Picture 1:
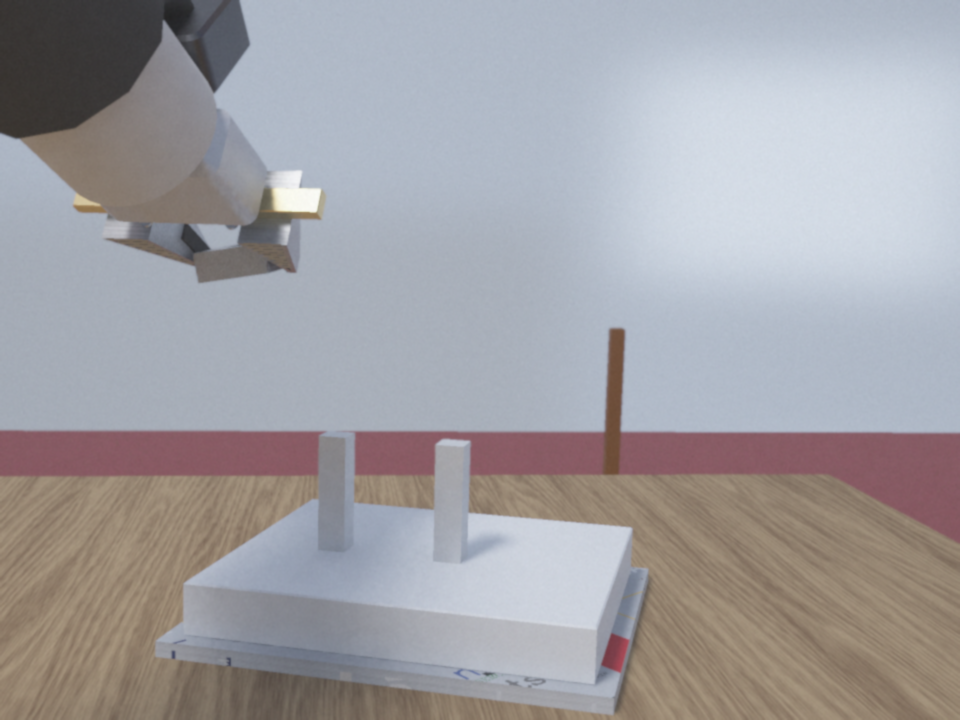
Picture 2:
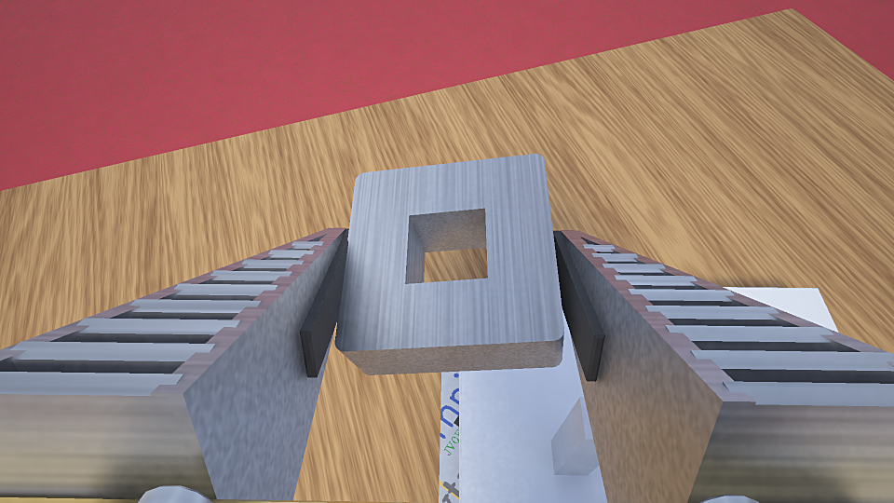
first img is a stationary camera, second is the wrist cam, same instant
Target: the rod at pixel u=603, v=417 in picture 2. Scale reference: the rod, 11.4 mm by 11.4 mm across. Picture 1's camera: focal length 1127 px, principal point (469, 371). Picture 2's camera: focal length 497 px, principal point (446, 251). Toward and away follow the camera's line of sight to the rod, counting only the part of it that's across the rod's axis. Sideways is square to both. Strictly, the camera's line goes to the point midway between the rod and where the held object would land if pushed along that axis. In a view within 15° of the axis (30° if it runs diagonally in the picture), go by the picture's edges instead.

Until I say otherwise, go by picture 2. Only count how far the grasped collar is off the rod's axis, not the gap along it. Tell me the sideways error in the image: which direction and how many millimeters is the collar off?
Left, 38 mm
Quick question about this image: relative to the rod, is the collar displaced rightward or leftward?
It's displaced leftward.
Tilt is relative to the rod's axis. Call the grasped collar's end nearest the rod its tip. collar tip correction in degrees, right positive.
-7
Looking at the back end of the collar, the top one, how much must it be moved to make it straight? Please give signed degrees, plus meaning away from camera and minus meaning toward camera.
+9°
